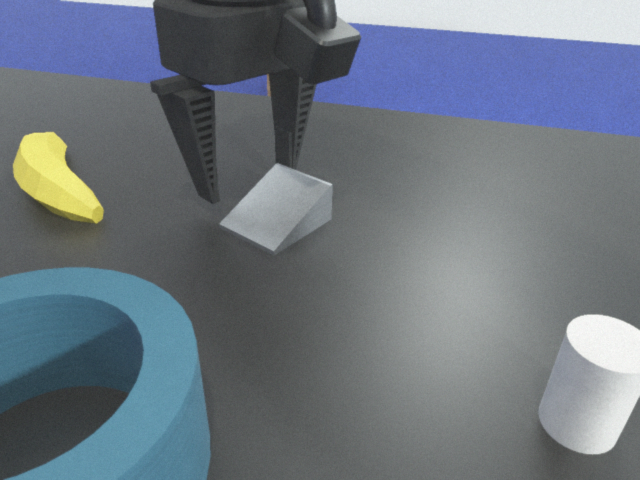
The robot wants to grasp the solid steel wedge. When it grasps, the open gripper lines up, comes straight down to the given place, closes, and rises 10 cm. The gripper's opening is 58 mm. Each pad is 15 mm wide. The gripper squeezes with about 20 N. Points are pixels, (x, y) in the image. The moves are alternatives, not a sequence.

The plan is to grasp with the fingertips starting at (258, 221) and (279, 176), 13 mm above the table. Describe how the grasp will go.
It slips out of the fingers as they lift.

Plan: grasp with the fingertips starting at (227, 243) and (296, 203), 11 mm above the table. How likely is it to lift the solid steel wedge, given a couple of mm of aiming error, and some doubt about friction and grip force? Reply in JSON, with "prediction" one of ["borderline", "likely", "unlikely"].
{"prediction": "unlikely"}
